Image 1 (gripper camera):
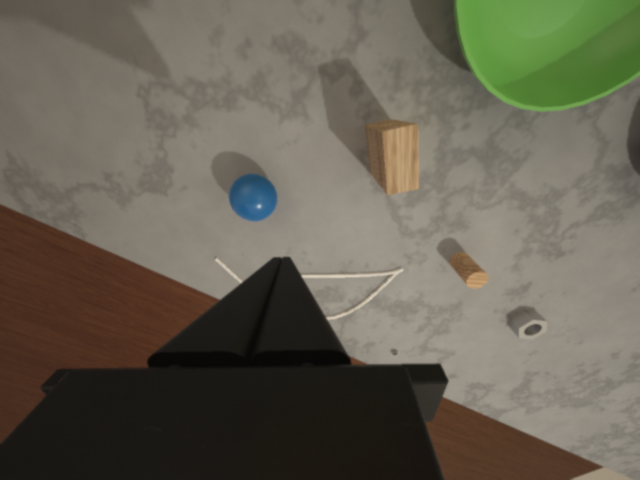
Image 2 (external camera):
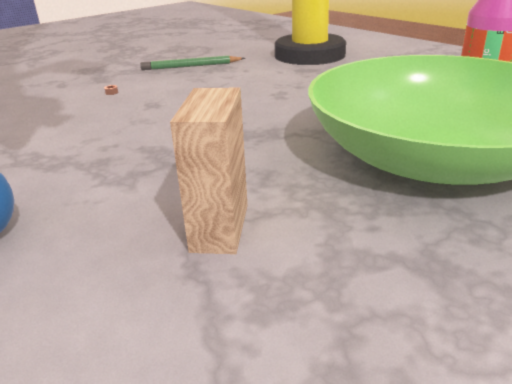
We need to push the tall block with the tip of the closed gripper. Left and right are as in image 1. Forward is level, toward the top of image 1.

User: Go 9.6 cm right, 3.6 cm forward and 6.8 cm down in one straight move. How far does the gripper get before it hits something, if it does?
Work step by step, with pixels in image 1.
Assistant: Path of the gripper's tip: [282, 262] to [422, 168]
Height above the table: 15.7 cm to 8.9 cm
Nothing is in the way.
Answer: All the way
